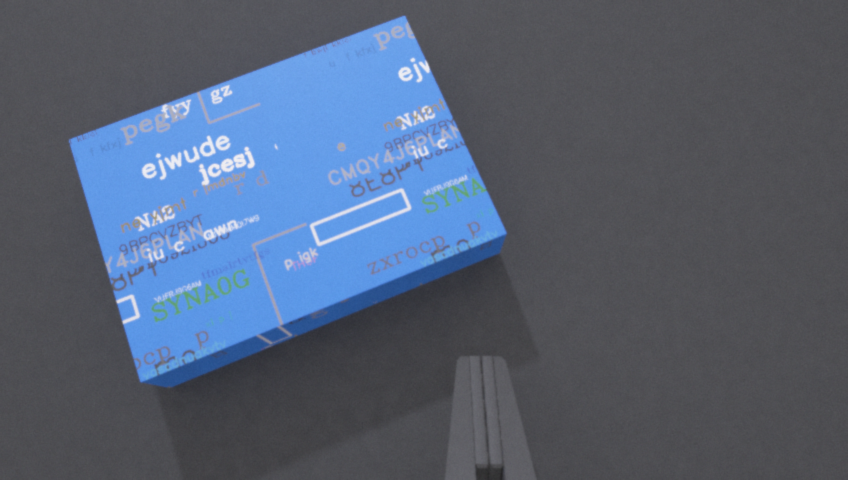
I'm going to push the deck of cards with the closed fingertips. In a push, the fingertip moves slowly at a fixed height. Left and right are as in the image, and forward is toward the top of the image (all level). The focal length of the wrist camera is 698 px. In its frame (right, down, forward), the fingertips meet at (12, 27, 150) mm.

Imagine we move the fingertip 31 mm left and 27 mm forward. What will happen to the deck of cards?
It slides along with almost no turn.

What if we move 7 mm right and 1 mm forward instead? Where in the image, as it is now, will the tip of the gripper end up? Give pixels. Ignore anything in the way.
(514, 357)
